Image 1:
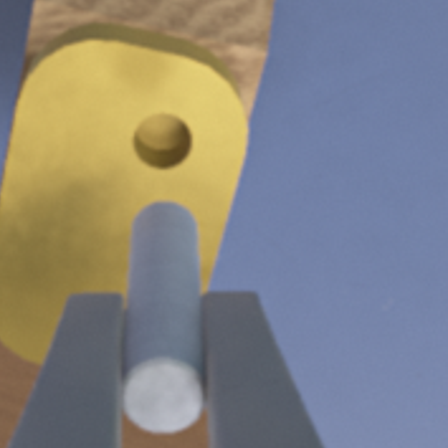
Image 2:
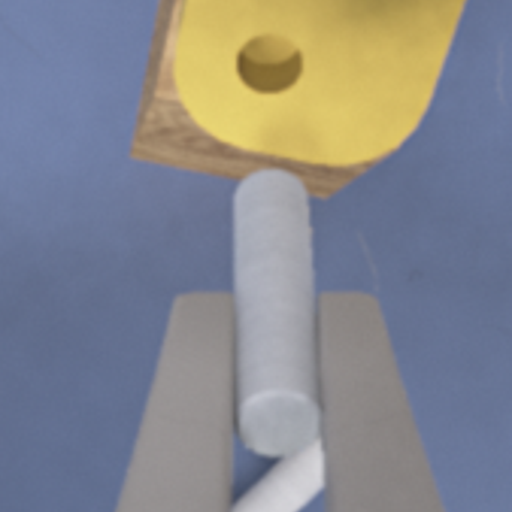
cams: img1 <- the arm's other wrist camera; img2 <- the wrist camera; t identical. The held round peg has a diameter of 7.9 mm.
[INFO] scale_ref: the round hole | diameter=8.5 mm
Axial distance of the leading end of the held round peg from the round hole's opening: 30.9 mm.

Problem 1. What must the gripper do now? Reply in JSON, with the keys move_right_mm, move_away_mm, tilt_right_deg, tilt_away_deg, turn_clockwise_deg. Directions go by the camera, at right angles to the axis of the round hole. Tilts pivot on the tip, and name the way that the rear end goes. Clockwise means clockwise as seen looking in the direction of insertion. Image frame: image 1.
{"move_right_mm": 0.0, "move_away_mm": 0.0, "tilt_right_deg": 1, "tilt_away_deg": 0, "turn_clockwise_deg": 0}

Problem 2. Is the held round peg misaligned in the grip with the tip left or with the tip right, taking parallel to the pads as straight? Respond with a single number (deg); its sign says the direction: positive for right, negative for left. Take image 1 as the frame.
1
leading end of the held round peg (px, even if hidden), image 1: (164, 230)
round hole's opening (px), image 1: (162, 141)
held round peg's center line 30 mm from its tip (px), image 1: (163, 358)
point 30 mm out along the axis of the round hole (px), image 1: (164, 226)
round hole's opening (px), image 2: (269, 64)
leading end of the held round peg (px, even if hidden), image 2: (271, 198)
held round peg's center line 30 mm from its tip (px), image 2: (277, 374)
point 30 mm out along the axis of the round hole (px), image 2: (271, 194)
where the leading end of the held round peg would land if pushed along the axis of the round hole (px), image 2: (269, 64)
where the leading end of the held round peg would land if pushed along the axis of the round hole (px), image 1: (163, 141)
